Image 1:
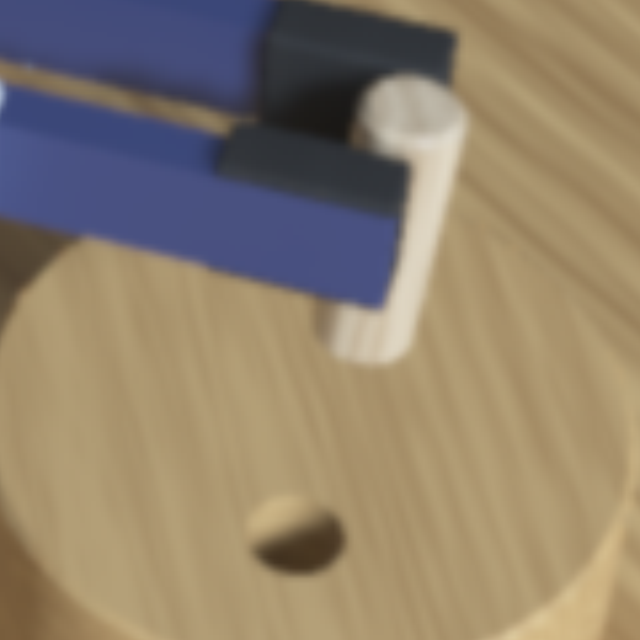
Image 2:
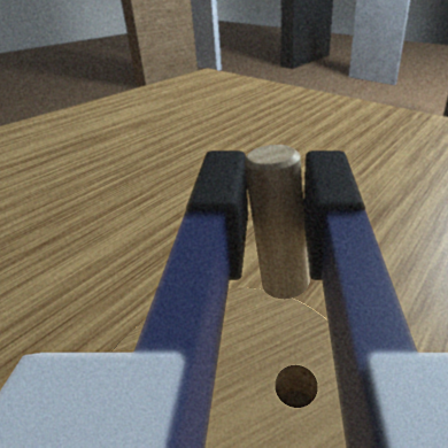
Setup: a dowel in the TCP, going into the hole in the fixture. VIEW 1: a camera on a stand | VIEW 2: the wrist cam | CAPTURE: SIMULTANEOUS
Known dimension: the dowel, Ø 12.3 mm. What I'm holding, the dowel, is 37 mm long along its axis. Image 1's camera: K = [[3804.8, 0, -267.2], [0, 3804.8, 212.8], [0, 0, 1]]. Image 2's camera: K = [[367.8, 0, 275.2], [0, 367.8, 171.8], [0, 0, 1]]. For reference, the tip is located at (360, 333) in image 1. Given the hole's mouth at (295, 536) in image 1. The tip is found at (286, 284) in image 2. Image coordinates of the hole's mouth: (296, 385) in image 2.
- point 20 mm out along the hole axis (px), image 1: (307, 437)
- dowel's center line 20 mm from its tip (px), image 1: (389, 213)
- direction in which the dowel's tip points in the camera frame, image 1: [-0.06, 0.72, 0.69]
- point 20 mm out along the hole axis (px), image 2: (298, 342)
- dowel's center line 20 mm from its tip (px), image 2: (278, 219)
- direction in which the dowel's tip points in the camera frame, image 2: [0.10, 0.89, 0.44]
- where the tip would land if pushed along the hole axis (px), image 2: (284, 371)
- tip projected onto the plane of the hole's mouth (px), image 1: (335, 524)

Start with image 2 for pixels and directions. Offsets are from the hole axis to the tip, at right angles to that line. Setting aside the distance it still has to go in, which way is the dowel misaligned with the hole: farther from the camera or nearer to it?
Farther

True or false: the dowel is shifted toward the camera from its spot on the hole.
False

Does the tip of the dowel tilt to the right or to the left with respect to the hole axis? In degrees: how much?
6° right

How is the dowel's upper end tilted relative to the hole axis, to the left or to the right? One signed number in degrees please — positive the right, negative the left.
-6

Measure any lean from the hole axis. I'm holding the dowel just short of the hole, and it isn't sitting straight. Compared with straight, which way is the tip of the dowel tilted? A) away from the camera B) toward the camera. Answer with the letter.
B

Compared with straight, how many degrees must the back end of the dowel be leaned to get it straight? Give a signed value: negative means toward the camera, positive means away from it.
-3°
